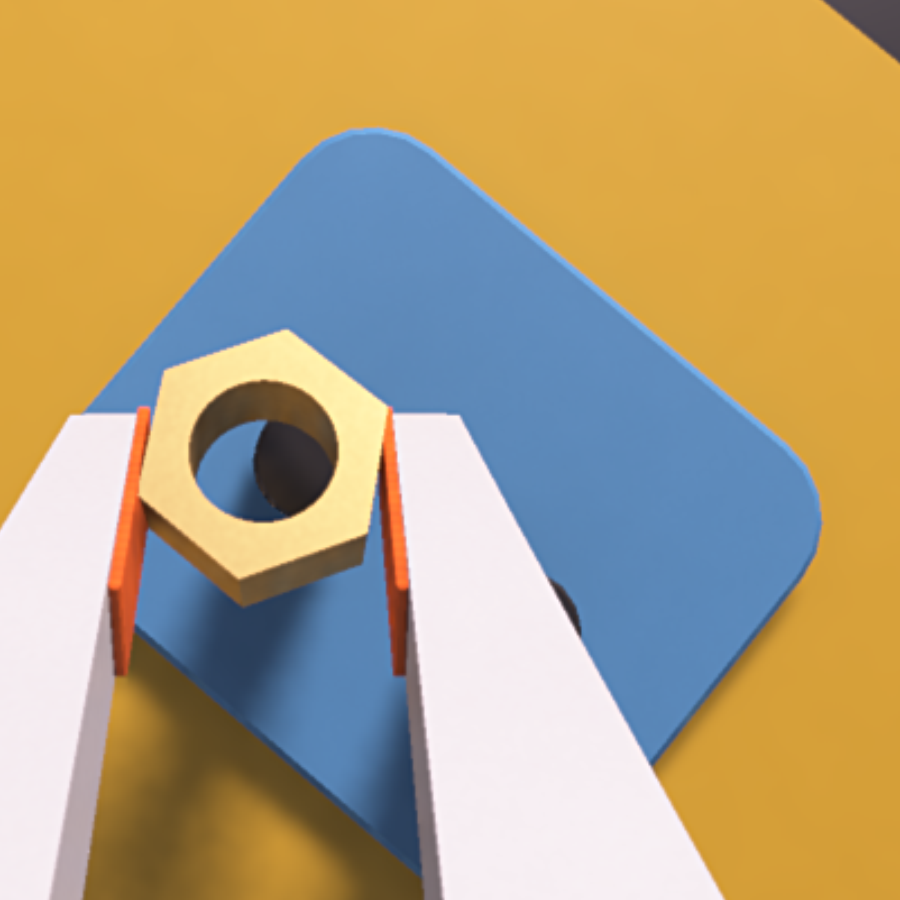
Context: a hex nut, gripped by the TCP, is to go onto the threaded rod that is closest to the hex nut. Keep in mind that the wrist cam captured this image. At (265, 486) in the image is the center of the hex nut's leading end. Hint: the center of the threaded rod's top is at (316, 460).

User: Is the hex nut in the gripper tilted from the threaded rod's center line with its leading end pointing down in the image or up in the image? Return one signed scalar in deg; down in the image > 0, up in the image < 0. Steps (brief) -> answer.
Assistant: Leading end at (265, 486)
10 mm back along its center line: (263, 450)
If it were straight, that would be at (266, 488)
The difference has a component of 37.4 px up in the image
At about 12.08 px/mm, that's 37.4 / 12.08 = 3.1 mm
Its tail end leans asin(3.1 / 10) = 18° that way, so its leading end points down in the image
Answer: 18

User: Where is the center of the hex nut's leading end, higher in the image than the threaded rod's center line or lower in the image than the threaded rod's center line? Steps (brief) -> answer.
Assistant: Leading end at (265, 486), threaded rod at (316, 460)
Gap along the axis ≈ 6.1 mm
Pushed straight on, it lands at (265, 486)
Its miss has a component of 26.2 px down in the image
Scale that way ≈ 10.79 px/mm
Offset = 26.2 / 10.79 = 2.4 mm
Answer: lower

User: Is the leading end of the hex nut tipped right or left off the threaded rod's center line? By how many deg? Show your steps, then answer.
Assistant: Leading end at (265, 486)
10 mm back along its center line: (263, 450)
If it were straight, that would be at (266, 488)
The difference has a component of 2.7 px left
At about 12.02 px/mm, that's 2.7 / 12.02 = 0.2 mm
Its tail end leans asin(0.2 / 10) = 1° that way, so its leading end points right
Answer: right, 1°
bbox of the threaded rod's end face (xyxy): [255, 398, 377, 522]
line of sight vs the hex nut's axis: 17°
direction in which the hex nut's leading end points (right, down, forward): [0.00, 0.40, 0.91]
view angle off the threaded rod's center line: 2°
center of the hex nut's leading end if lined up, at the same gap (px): (318, 459)
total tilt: 18°
